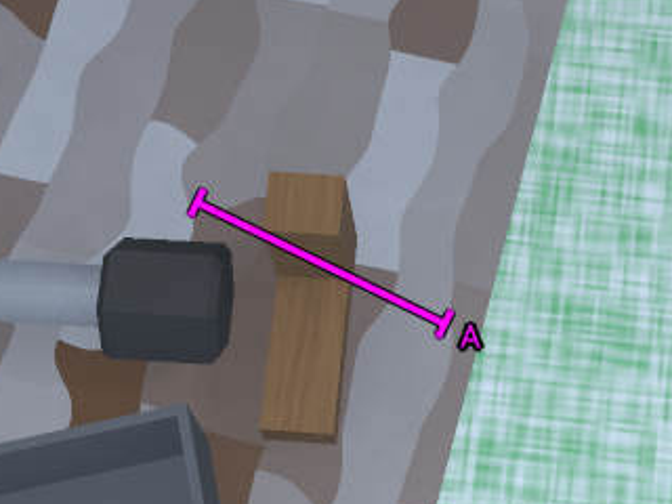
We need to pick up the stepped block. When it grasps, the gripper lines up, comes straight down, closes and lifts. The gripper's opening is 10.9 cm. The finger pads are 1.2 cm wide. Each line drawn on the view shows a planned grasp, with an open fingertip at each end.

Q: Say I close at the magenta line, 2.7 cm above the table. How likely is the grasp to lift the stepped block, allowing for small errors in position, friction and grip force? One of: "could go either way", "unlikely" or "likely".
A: likely
